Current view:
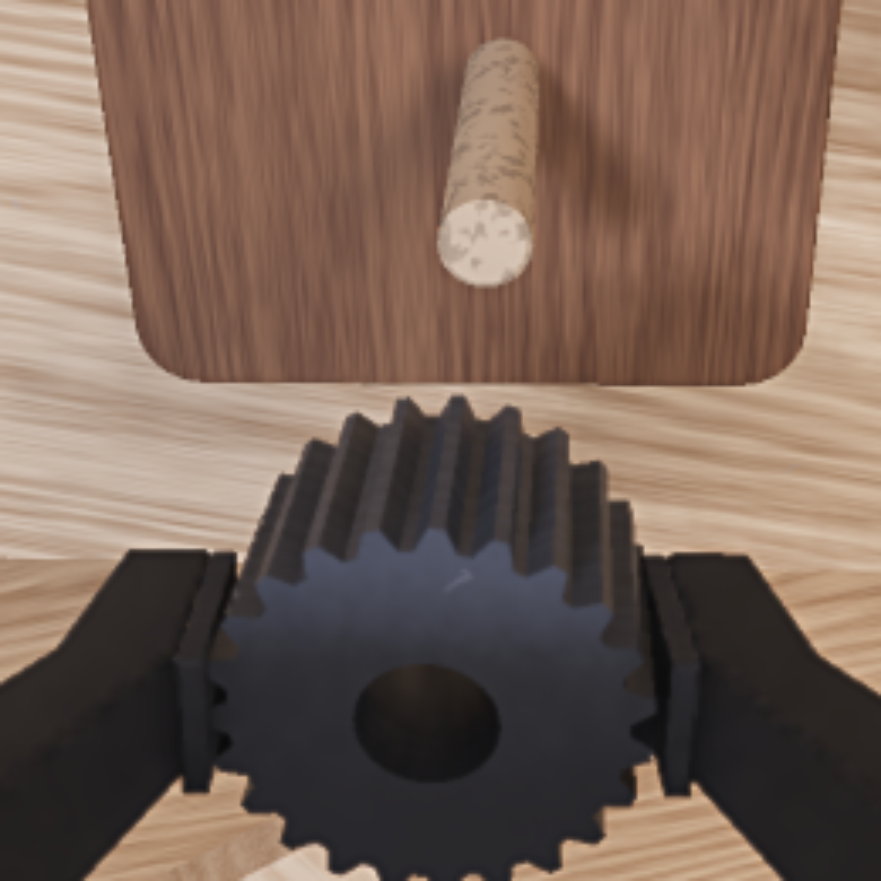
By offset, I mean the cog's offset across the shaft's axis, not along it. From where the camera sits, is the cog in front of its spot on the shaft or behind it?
behind
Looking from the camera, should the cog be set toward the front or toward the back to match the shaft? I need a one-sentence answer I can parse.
It should be set toward the front.
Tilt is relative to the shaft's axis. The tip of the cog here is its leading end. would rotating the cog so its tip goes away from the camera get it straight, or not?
no
